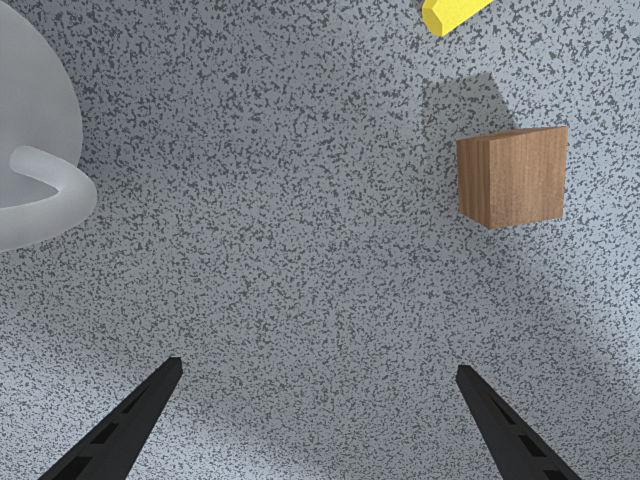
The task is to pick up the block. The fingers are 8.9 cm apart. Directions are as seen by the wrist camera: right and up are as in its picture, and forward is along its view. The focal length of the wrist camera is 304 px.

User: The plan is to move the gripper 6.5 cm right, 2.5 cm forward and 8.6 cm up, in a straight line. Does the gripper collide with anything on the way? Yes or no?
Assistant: Yes

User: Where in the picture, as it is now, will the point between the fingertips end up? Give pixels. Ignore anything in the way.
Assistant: (477, 131)

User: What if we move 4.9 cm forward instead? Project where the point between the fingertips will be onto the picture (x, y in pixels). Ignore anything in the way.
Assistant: (319, 326)

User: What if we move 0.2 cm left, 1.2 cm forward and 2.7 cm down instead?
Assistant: (313, 429)
